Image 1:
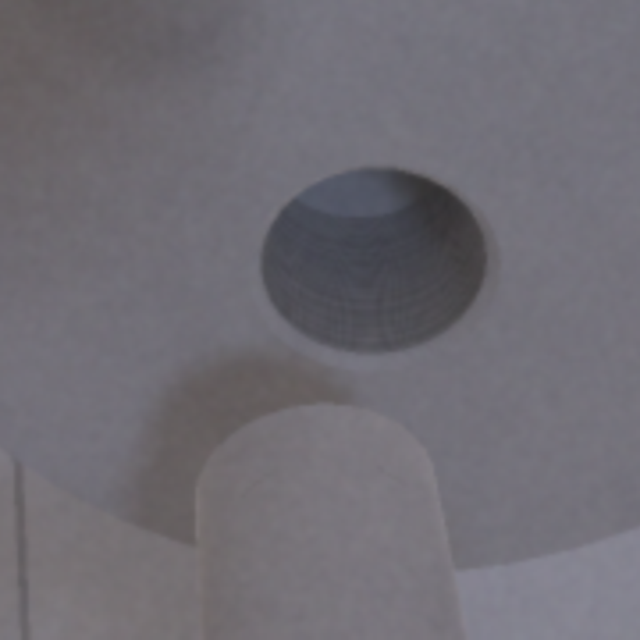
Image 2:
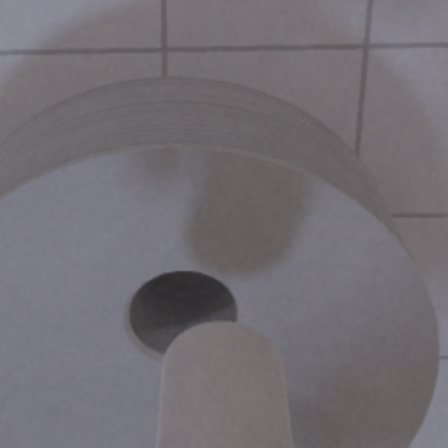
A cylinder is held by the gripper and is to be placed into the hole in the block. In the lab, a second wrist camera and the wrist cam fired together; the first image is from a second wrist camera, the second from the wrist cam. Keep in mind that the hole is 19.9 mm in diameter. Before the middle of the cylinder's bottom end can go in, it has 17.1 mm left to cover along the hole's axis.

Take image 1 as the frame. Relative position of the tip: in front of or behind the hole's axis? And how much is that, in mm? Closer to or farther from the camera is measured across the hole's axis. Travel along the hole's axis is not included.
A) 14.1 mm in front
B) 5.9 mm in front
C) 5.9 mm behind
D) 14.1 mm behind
C
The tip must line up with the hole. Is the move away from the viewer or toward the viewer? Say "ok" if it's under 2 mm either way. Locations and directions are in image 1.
toward
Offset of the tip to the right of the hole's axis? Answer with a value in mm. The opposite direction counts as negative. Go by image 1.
-6.3
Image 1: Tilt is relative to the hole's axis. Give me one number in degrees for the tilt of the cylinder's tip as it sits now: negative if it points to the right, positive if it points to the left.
+3°
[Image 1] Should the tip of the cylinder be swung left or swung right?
It should be swung right.
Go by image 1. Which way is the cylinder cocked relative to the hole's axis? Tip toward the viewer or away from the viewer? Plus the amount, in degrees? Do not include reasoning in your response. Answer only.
3° toward
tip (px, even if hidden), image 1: (313, 475)
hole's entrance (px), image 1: (374, 271)
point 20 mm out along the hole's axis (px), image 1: (392, 438)
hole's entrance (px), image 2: (183, 319)
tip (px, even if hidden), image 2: (222, 361)
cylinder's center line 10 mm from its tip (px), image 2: (223, 410)
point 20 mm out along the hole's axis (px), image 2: (187, 407)
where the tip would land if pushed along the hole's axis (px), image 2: (215, 289)
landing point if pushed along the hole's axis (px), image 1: (307, 330)
